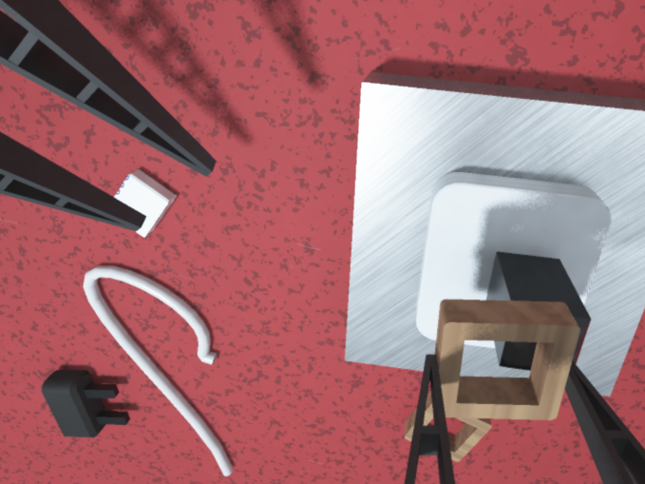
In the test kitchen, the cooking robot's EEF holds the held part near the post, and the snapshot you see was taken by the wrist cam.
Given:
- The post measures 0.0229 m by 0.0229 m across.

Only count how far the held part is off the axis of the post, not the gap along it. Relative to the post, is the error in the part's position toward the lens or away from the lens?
Toward the lens
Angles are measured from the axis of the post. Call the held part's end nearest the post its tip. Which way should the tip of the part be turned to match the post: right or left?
Right
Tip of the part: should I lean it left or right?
Right.
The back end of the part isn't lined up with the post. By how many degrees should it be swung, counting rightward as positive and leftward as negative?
-4.0°
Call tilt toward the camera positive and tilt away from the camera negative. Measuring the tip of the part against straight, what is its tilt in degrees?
+2.5°
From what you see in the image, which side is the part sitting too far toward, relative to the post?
The left
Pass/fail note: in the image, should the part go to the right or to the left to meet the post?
To the right
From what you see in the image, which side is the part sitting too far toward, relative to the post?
The left
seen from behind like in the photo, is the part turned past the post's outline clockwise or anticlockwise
anticlockwise
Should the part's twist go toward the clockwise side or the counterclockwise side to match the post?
clockwise
